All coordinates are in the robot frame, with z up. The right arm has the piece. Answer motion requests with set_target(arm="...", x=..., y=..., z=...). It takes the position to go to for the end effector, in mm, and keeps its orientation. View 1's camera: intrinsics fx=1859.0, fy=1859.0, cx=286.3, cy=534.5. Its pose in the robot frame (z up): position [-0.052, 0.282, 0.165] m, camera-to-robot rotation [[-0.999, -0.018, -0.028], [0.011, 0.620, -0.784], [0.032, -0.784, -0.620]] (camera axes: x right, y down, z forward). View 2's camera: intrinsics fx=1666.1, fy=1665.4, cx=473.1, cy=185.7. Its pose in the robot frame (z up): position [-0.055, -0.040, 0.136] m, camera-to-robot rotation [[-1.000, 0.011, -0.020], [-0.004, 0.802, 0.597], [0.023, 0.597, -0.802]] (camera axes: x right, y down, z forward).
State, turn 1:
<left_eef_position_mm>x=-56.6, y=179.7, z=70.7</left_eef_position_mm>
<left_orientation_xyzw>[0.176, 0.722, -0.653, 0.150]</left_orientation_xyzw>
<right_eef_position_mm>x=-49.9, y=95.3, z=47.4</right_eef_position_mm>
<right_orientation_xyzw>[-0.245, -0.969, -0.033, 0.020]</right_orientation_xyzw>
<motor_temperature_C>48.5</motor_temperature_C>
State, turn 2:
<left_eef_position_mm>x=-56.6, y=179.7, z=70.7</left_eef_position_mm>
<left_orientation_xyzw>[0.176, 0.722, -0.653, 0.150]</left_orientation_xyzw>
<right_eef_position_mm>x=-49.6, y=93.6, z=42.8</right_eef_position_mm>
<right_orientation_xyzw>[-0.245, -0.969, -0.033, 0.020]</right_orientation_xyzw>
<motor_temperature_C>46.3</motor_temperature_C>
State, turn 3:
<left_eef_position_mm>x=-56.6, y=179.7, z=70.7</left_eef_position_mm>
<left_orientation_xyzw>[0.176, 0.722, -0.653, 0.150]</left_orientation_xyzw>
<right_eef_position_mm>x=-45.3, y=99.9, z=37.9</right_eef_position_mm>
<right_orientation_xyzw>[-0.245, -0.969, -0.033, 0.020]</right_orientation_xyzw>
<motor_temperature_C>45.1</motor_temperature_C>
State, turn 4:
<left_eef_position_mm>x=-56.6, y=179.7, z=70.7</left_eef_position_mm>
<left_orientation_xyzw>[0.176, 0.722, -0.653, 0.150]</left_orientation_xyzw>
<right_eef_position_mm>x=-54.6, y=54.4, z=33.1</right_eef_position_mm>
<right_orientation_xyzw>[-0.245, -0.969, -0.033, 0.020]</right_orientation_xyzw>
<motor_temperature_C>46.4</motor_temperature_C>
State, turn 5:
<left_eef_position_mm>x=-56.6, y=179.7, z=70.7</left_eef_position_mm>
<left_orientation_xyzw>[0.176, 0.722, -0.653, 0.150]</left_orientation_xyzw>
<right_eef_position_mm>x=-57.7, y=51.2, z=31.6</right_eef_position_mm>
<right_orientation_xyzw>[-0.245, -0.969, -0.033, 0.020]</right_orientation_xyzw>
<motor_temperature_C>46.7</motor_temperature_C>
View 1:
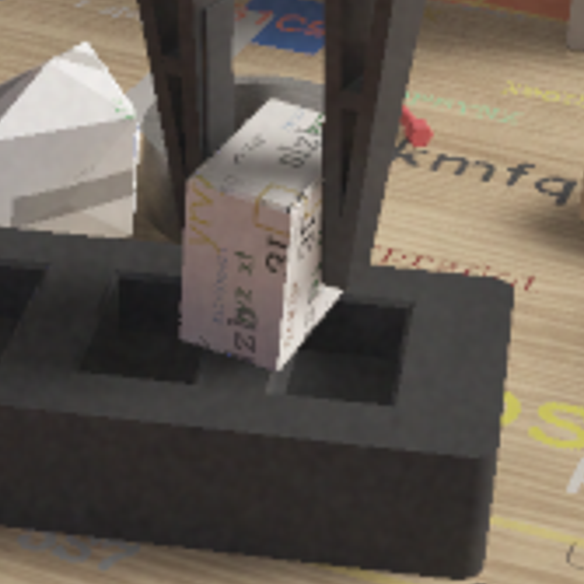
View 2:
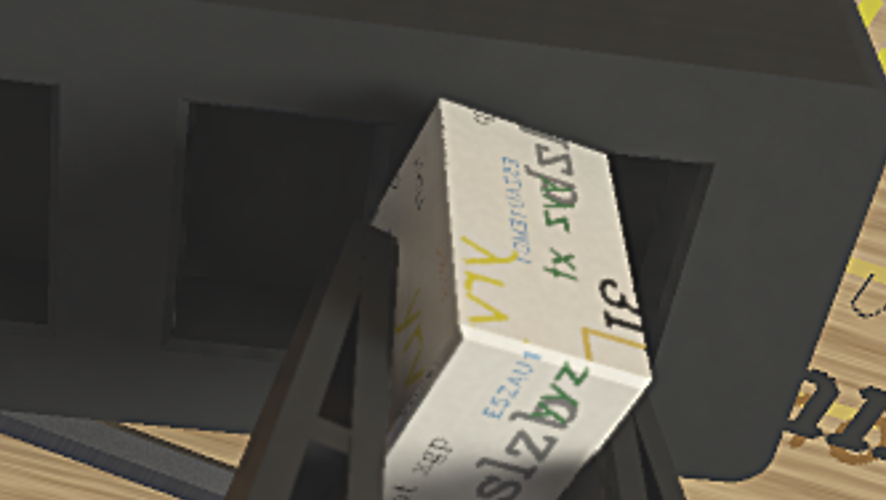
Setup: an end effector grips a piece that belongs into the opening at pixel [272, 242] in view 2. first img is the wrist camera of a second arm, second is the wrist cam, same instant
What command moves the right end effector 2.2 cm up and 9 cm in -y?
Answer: set_target(arm="right", x=-57.7, y=-38.8, z=53.6)
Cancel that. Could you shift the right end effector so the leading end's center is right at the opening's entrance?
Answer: set_target(arm="right", x=-41.3, y=53.3, z=30.5)
